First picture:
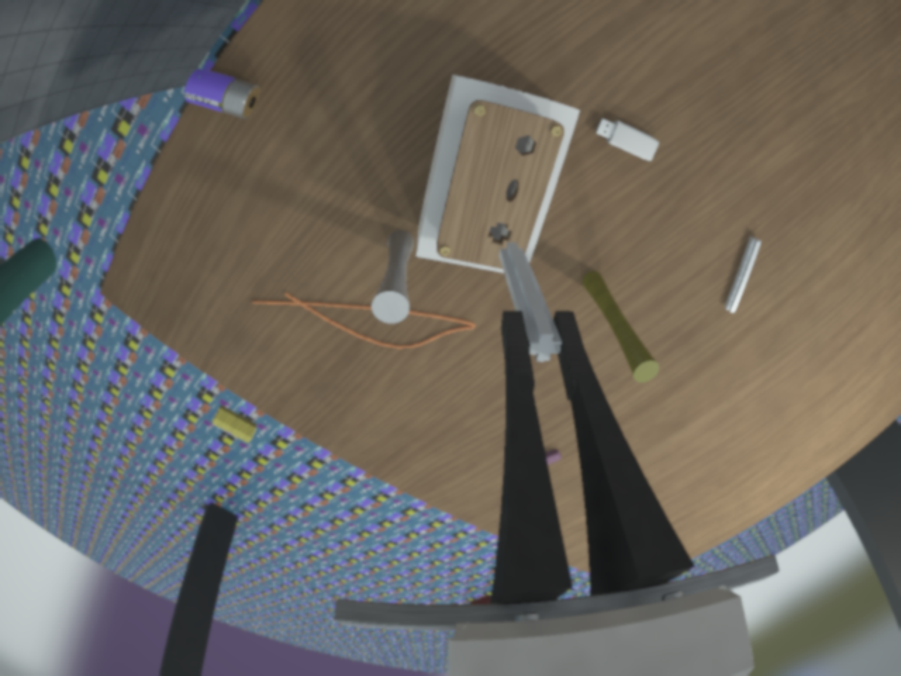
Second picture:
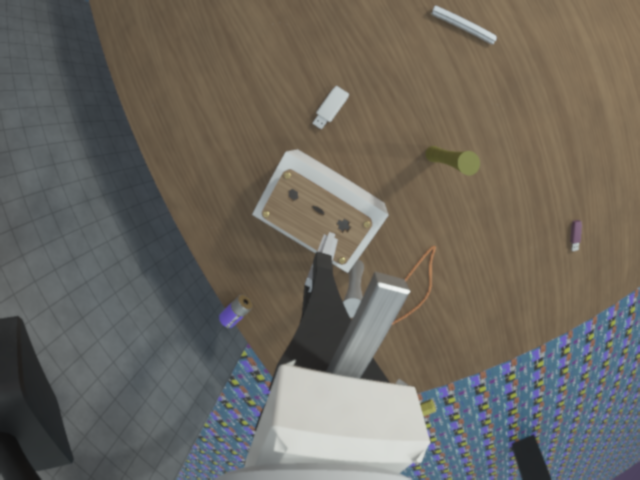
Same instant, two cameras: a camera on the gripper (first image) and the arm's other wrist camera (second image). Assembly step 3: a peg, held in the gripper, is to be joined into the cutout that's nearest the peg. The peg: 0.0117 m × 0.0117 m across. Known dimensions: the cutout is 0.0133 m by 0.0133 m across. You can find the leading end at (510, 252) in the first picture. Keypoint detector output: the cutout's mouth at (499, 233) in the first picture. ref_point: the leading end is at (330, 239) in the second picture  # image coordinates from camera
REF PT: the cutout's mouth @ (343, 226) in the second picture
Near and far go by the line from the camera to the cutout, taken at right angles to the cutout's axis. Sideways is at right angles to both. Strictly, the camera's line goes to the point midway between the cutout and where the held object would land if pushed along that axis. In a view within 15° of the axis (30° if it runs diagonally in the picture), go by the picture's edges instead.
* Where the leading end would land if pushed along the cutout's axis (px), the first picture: (499, 221)
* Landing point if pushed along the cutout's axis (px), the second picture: (334, 224)

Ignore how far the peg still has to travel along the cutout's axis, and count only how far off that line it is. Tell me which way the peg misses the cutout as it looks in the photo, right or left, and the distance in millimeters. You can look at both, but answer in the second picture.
Left, 8.0 millimeters

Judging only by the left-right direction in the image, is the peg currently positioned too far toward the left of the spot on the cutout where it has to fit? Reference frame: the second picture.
Yes
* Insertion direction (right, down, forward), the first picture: [-0.03, -0.60, 0.80]
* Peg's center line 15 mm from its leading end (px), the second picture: (328, 245)

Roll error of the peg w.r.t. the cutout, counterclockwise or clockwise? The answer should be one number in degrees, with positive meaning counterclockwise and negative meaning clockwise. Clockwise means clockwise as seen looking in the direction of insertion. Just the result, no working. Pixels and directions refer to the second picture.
13

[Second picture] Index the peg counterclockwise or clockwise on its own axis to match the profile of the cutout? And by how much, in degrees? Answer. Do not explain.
13° clockwise
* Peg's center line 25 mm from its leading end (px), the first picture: (519, 275)
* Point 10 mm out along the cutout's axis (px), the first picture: (502, 240)
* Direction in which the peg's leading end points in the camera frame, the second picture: [0.14, -0.33, 0.93]
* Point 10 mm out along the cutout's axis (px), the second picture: (342, 229)
